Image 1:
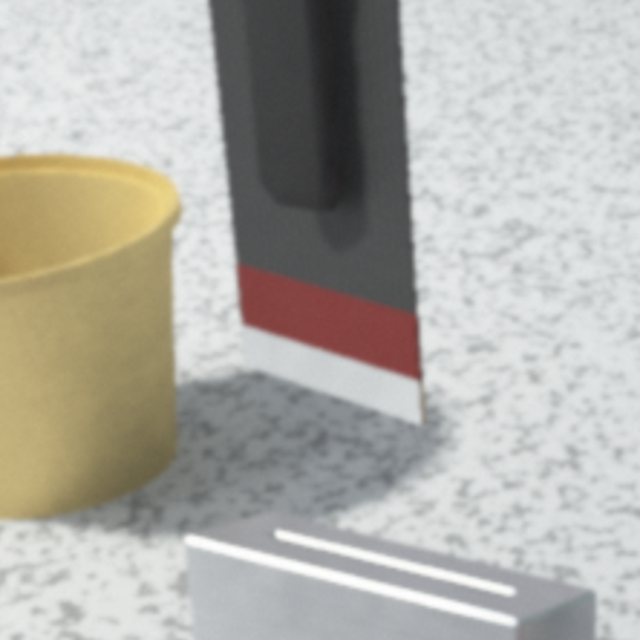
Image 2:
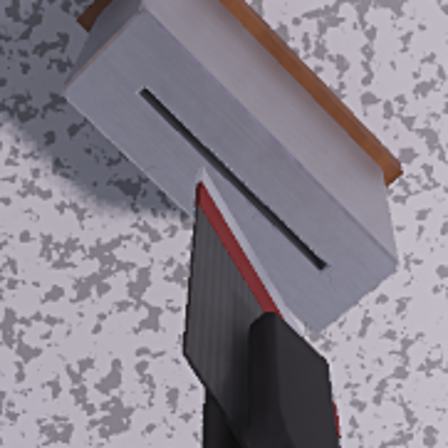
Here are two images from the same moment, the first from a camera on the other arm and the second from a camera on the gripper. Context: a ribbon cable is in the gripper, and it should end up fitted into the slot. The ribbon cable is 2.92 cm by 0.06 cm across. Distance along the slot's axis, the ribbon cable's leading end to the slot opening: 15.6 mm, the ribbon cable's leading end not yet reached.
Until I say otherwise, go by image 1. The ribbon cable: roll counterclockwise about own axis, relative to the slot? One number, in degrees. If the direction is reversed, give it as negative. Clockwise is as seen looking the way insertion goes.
-15
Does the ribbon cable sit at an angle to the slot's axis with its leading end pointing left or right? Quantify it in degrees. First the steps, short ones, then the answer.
Leading end at (331, 393)
10 mm back along its center line: (323, 287)
If it were straight, that would be at (325, 286)
The difference has a component of 2.7 px left
At about 10.82 px/mm, that's 2.7 / 10.82 = 0.2 mm
Its tail end leans asin(0.2 / 10) = 1° that way, so its leading end points right
Answer: 1° right
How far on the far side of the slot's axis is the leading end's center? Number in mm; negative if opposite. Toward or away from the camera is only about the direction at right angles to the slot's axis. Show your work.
Image 1: leading end at (331, 393), slot at (387, 562)
Image 2: leading end at (269, 283), slot at (235, 183)
Let g be the gap along the axis, d the offset away from image 1's camera, and s the offset to the right in image 1
s ≈ -4.6 mm
In image 1 it looks 16.2 mm out along the axis: 0.96 g + 0.29 d = 16.2
In image 2 it looks 10.1 mm out along the axis: 0.37 g + 0.93 d - 0.02 s = 10.1
Solving: g = 15.5 mm, d = 4.6 mm
Answer: +4.6
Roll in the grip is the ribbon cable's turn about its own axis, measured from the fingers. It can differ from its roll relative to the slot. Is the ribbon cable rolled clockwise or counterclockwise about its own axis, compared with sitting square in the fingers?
clockwise
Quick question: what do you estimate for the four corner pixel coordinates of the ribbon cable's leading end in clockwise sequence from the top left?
(248, 366), (253, 365), (421, 422), (416, 423)
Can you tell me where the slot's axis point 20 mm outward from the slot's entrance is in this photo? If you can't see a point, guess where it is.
(378, 358)
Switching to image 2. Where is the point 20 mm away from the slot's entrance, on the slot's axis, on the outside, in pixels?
(228, 257)
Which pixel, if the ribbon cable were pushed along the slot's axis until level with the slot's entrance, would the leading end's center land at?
(270, 223)
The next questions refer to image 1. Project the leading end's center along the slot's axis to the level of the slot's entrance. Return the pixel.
(340, 548)
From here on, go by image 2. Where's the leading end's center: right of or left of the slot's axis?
right
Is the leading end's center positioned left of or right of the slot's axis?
right
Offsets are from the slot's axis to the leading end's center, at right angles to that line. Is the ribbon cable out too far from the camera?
Yes
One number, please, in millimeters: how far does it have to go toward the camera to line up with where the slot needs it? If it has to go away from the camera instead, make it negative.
+4.8 mm
